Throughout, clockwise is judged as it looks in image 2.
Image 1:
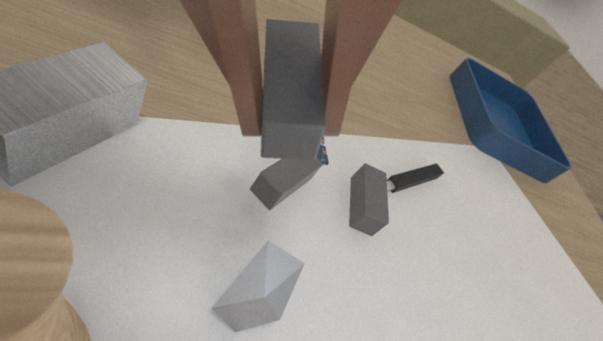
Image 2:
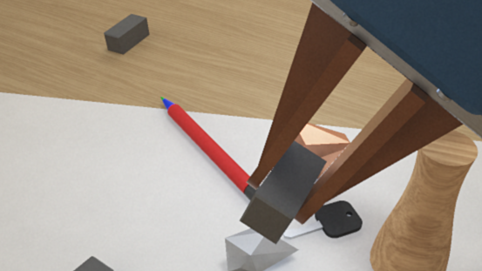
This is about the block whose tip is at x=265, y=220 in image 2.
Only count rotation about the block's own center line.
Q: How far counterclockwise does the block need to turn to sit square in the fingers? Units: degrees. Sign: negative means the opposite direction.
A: -5.9
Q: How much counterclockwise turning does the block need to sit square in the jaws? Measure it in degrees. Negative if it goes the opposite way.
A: -5.9
